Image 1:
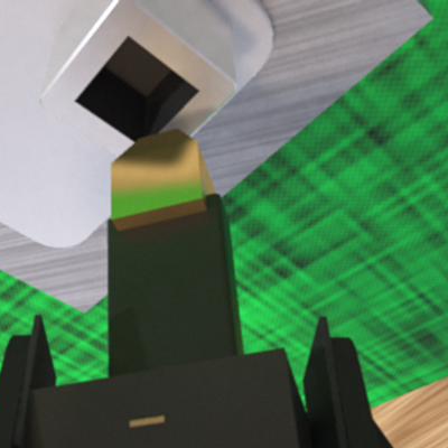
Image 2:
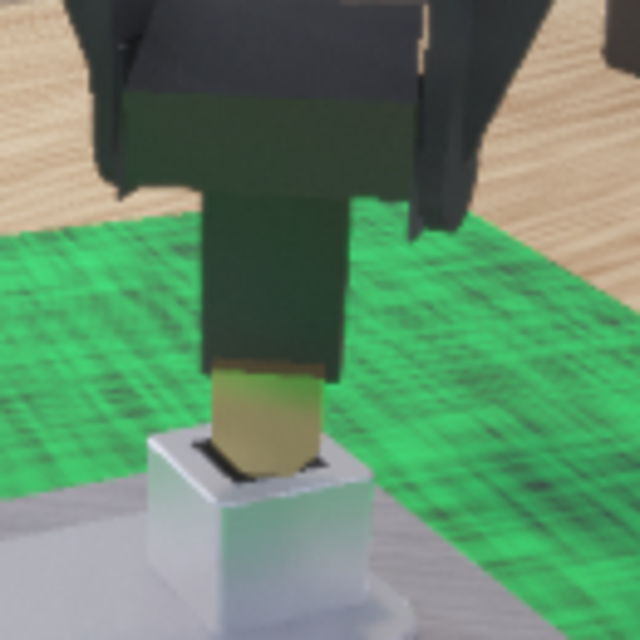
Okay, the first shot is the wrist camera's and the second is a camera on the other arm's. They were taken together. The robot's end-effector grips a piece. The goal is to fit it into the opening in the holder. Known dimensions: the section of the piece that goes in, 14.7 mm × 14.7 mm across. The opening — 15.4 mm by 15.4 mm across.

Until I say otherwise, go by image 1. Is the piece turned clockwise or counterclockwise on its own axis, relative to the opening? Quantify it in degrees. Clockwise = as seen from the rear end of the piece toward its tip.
33 deg clockwise
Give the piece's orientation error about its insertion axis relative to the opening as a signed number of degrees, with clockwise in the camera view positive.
33°
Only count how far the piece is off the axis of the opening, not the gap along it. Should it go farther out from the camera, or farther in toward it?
Farther in toward the camera, 7.6 mm.
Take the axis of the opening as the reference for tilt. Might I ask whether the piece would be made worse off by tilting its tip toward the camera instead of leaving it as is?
Yes
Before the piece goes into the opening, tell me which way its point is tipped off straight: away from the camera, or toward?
Toward
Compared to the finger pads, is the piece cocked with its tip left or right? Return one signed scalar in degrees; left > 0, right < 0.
3
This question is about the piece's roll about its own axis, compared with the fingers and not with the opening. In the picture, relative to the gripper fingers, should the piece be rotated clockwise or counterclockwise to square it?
It should be rotated clockwise.
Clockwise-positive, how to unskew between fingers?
+16°
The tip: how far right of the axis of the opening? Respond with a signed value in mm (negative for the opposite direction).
5.3
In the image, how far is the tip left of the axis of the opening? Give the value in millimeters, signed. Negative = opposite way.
-5.3
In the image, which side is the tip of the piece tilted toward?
Left
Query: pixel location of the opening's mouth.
(136, 96)
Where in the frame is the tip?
(164, 146)
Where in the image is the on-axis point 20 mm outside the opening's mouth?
(130, 170)
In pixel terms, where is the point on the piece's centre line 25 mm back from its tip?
(170, 263)
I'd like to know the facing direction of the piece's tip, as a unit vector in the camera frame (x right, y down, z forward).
[-0.02, -0.88, 0.47]
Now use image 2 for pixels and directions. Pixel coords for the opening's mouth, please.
(258, 454)
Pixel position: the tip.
(269, 460)
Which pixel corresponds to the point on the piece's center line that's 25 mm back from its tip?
(273, 310)
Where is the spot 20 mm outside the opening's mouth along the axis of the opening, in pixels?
(262, 327)
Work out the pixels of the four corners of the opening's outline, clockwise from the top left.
(188, 442), (280, 424), (331, 466), (235, 485)
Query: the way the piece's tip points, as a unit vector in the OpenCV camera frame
[0.06, 0.84, 0.54]
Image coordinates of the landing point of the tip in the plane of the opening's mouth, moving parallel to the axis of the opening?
(268, 482)
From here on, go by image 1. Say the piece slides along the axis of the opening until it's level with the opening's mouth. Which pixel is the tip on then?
(164, 135)
